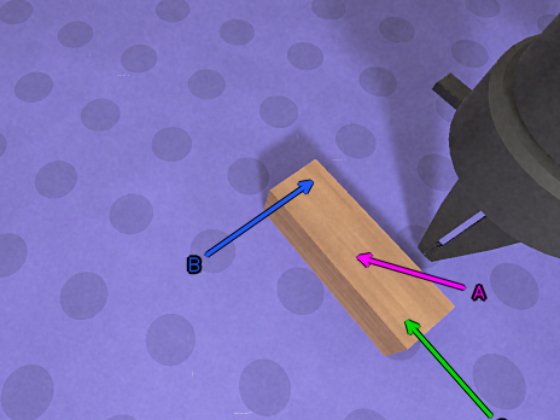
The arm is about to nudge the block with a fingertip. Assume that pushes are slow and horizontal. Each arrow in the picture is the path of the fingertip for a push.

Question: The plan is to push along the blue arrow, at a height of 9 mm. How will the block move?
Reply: It slides, and turns clockwise by about 30° (seen from above).
